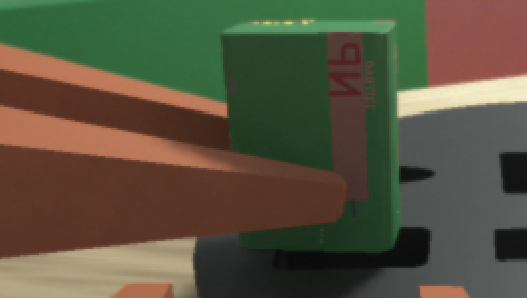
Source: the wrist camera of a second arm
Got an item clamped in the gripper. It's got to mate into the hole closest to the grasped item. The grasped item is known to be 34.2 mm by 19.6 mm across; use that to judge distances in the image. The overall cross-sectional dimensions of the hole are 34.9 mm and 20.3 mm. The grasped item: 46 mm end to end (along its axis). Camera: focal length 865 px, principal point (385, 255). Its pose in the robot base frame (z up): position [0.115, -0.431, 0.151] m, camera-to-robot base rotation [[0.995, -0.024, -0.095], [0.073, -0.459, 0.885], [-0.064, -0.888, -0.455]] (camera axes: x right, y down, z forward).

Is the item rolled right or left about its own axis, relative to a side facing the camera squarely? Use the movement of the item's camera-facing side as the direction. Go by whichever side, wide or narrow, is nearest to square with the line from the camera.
Left

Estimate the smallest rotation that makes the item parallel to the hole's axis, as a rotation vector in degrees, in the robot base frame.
[6, -2, 0]

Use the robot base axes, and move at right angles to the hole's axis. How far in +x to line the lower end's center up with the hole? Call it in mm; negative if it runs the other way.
7
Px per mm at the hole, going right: 4.4
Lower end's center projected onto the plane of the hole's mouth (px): (323, 247)

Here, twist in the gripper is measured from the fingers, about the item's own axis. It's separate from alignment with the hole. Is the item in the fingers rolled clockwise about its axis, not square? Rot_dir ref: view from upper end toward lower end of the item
Yes

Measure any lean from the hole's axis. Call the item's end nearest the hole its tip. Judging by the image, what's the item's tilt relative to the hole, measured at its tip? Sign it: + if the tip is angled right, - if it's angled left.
-3°

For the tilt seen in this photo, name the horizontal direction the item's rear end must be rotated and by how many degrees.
Left, 3°

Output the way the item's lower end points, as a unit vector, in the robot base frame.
[-0.03, -0.10, -0.99]
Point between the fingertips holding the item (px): (325, 170)
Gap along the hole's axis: 3 mm
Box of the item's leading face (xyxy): [236, 220, 402, 254]
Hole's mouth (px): (352, 247)

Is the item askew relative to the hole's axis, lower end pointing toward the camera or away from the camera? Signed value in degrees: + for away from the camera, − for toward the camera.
-5

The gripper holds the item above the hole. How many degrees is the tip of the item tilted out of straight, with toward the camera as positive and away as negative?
+5°

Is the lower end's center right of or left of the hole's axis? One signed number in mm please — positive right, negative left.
-7
